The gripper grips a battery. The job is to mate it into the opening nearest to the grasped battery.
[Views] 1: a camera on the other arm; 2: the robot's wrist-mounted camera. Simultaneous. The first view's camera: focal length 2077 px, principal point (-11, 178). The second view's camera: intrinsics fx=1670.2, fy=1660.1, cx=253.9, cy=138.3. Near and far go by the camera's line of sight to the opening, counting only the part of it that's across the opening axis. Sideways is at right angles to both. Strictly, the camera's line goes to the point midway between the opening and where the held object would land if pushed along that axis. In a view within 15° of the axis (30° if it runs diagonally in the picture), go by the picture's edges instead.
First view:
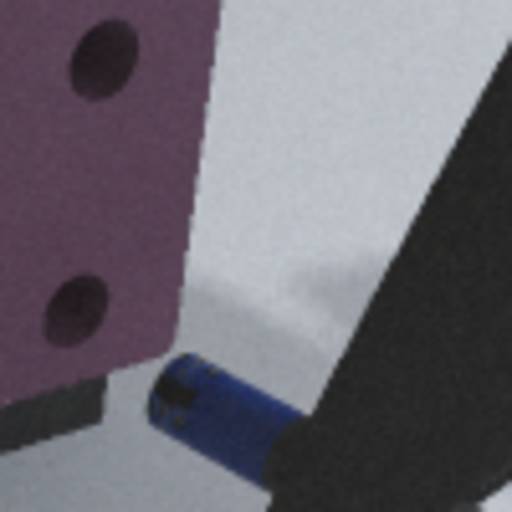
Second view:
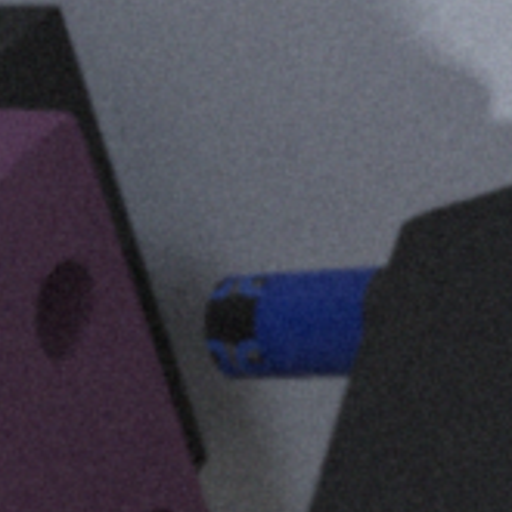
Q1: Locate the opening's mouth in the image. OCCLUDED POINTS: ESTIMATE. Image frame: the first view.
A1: (76, 311)

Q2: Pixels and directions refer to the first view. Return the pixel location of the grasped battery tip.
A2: (172, 390)

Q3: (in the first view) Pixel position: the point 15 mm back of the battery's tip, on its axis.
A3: (267, 442)

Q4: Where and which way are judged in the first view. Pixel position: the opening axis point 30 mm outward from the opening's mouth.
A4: (226, 421)

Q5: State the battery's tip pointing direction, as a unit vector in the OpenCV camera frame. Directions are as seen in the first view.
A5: [-0.70, -0.36, 0.62]

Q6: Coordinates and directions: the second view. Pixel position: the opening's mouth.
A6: (67, 310)

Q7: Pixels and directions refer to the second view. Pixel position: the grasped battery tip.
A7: (234, 327)

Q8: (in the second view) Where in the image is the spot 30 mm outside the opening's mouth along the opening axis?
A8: (316, 340)

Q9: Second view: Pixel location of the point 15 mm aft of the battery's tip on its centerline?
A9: (361, 321)

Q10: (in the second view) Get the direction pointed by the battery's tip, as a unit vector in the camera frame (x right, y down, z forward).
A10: [-0.81, 0.10, 0.58]

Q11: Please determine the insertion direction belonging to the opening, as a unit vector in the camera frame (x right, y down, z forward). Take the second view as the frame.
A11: [-0.86, -0.04, 0.51]

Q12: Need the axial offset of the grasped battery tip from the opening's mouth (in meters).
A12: 0.020 m

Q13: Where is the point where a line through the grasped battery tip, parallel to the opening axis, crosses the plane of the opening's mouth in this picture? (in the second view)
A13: (72, 307)

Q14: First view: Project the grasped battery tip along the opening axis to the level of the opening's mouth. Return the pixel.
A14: (74, 317)

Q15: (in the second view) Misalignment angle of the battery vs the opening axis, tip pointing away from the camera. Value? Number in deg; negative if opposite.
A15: 6

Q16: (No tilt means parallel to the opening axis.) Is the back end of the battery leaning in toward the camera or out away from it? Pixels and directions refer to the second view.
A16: toward

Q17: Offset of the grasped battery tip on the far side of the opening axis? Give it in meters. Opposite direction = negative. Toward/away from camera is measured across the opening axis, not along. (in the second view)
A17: 0.001

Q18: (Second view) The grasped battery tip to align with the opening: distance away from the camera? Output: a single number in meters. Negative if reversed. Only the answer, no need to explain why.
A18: -0.001

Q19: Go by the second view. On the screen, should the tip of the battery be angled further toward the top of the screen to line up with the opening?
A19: Yes
